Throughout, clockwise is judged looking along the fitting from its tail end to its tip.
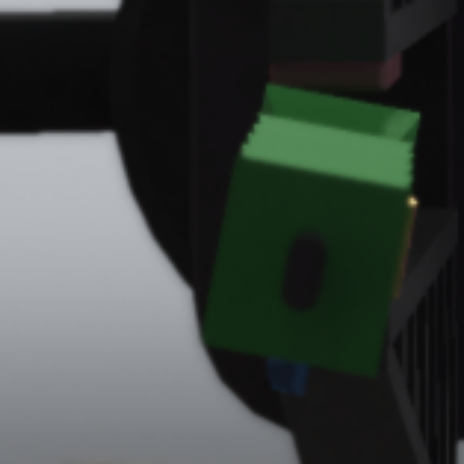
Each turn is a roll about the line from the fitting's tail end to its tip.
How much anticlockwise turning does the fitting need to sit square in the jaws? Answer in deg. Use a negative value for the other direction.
-11
